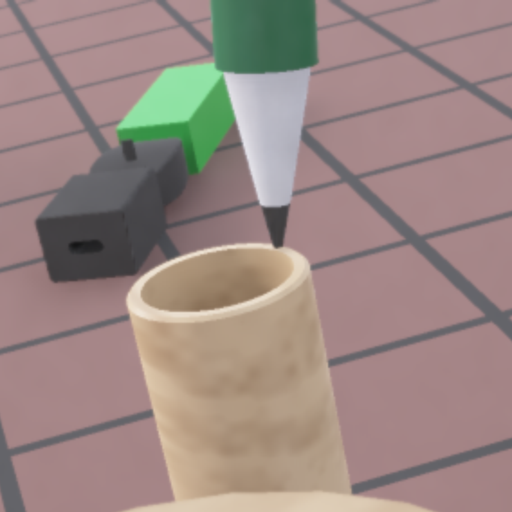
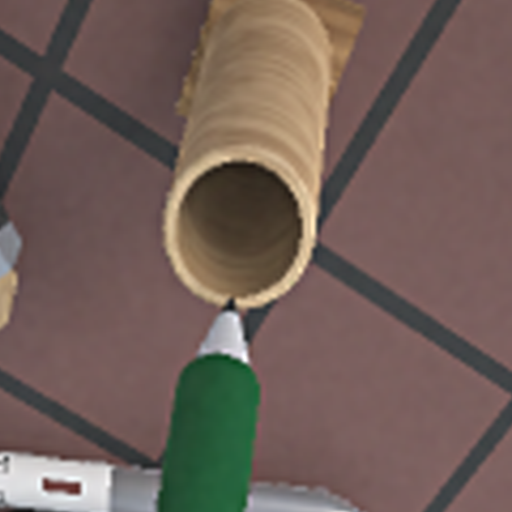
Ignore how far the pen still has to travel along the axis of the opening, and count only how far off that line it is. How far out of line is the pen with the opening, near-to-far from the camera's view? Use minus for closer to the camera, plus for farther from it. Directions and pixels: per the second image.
+7.8 mm
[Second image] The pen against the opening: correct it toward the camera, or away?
toward the camera
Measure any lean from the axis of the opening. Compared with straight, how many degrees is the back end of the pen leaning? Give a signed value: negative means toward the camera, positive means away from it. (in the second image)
+9°
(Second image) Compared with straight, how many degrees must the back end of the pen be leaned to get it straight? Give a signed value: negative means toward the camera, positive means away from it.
-9°
